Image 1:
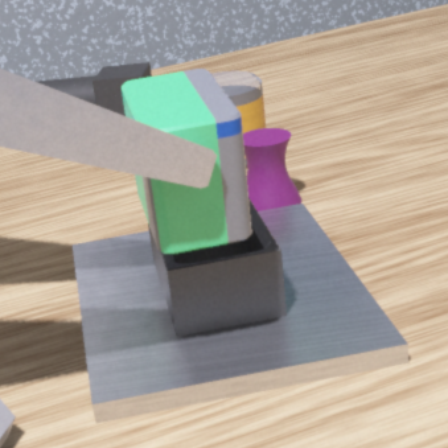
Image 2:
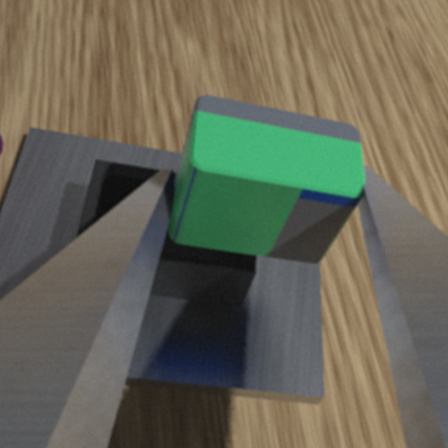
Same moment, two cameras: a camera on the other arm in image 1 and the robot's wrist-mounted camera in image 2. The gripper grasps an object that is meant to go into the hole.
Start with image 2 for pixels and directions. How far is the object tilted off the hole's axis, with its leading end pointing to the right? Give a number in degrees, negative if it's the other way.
-2

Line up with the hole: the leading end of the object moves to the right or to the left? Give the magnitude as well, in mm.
Left, 20.4 mm

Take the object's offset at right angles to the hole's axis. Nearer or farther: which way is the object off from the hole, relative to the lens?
Nearer

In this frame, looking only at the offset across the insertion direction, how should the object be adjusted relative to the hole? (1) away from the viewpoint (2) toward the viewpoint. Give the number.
1

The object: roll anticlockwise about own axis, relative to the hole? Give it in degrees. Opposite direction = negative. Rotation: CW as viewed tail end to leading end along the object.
+1
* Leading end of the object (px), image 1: [191, 213]
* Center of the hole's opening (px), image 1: [207, 224]
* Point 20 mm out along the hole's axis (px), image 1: [199, 158]
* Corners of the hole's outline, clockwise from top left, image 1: [156, 204], [234, 191], [266, 246], [177, 262]
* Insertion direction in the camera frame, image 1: [0.13, 0.86, 0.49]
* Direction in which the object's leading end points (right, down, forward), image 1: [0.12, 0.85, 0.52]
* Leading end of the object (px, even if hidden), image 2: [248, 218]
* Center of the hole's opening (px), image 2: [173, 213]
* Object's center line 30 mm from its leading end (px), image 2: [279, 148]
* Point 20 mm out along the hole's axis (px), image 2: [183, 170]
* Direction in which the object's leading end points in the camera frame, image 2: [-0.29, 0.60, 0.75]
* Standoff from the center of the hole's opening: 12.4 mm
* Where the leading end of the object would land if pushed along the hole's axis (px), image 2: [239, 242]
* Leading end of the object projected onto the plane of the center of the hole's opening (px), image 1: [197, 255]
